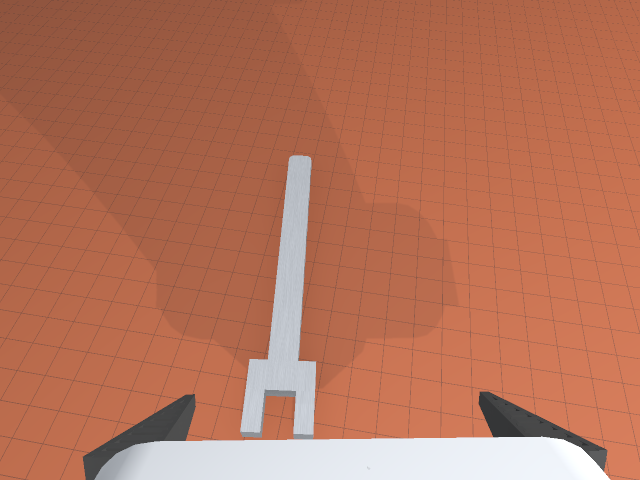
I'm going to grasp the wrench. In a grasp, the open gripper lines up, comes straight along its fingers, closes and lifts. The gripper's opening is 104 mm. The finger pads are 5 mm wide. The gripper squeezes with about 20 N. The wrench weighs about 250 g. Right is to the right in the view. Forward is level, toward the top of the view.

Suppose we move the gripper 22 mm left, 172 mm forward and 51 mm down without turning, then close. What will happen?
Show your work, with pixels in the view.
Open fingertips: [218, 165] and [373, 165]
Their height above the table: 20 mm
Way in: clear.
Between the pads: nothing. They close 12 mm to the side of it.
Answer: The fingers miss it, and close on air.
